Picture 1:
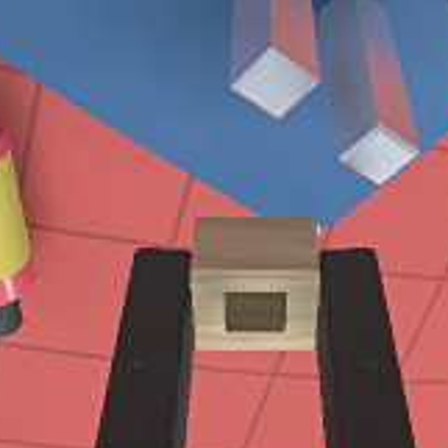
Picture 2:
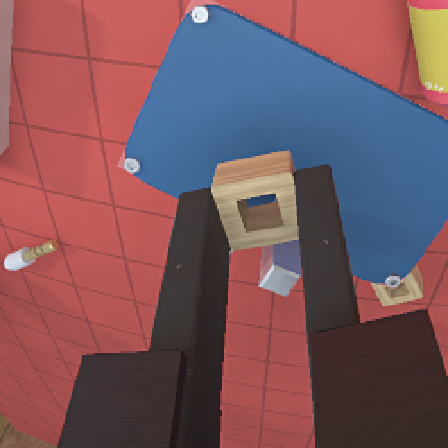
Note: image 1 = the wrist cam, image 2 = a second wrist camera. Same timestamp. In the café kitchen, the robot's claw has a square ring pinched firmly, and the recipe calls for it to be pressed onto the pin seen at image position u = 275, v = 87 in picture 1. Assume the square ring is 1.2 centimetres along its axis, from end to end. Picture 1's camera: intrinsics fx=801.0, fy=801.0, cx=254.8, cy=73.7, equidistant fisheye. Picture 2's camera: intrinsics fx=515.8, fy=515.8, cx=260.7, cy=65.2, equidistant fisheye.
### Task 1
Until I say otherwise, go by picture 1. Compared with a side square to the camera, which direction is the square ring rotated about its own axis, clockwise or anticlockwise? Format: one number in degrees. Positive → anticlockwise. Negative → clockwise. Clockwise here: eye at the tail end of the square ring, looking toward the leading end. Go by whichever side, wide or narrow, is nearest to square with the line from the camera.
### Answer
0
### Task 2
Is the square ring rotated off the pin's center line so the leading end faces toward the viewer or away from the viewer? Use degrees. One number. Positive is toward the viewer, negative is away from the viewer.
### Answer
-4
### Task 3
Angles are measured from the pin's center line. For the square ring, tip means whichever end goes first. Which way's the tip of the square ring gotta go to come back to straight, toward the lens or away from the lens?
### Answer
Toward
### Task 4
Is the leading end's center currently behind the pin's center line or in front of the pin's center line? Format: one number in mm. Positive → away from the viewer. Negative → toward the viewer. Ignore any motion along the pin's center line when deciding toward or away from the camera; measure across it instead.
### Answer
34
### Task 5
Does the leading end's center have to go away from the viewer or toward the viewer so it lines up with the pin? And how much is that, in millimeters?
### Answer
34 mm toward
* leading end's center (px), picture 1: (255, 259)
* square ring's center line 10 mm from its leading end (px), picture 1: (255, 303)
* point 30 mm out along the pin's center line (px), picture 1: (279, 242)
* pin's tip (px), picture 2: (279, 282)
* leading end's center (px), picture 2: (261, 188)
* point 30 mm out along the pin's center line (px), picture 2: (277, 351)
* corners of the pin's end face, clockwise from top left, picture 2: (274, 268), (297, 278), (285, 296), (262, 286)
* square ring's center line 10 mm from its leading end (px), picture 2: (260, 208)
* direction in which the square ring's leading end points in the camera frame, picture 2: [0.03, -0.28, 0.96]
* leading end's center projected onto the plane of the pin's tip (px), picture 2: (262, 183)
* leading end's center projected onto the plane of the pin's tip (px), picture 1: (255, 244)
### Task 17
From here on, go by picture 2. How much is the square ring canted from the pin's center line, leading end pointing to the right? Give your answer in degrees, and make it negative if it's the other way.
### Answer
-1
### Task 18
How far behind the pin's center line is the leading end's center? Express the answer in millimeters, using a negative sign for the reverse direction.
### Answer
-33
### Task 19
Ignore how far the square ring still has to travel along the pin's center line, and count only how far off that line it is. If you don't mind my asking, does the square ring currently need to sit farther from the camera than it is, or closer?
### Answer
farther
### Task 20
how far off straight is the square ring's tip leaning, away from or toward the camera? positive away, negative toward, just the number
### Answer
-4°
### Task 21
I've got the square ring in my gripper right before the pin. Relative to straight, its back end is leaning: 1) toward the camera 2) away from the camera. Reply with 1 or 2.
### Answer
2
